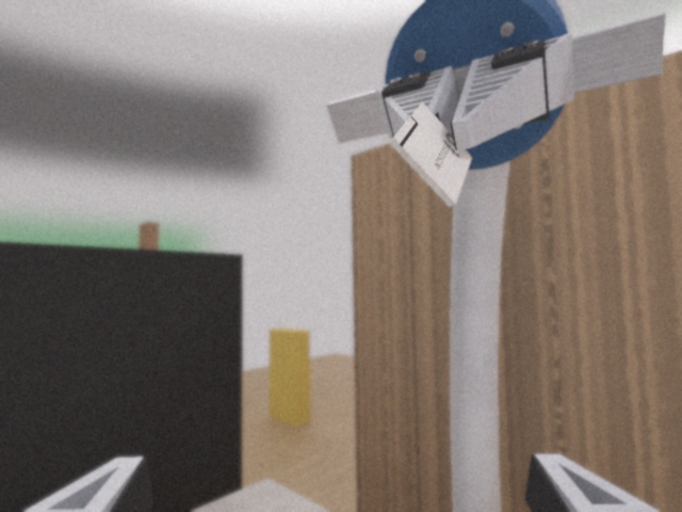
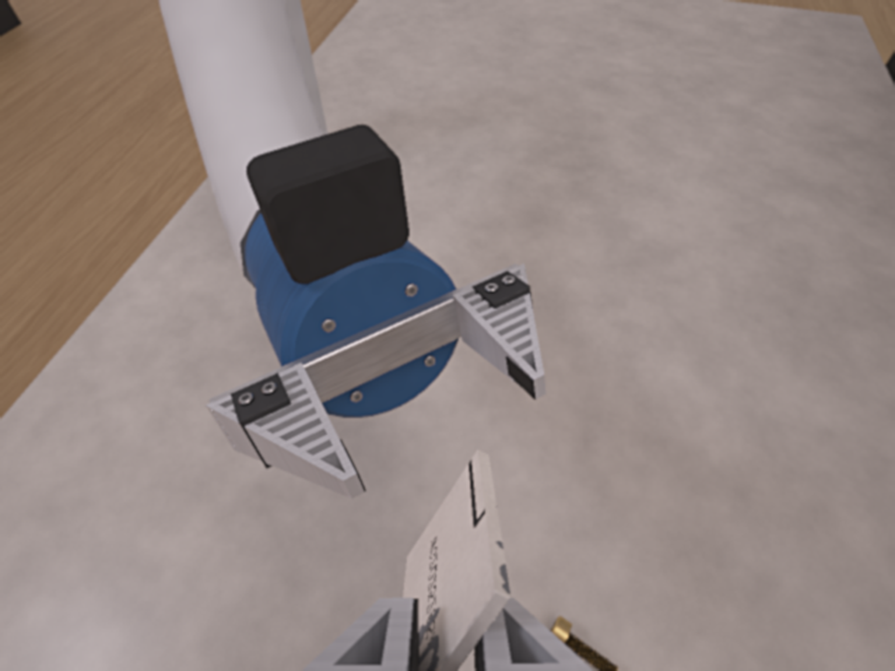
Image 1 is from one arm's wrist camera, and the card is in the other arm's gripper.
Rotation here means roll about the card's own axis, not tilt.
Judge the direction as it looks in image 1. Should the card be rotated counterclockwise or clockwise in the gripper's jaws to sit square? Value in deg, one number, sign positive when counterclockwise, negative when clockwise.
-30

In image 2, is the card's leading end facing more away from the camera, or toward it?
away

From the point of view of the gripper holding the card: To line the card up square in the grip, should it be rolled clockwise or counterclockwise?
counterclockwise

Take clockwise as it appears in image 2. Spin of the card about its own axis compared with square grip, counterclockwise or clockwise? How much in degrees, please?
clockwise, 30 degrees

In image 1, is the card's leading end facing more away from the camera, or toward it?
toward
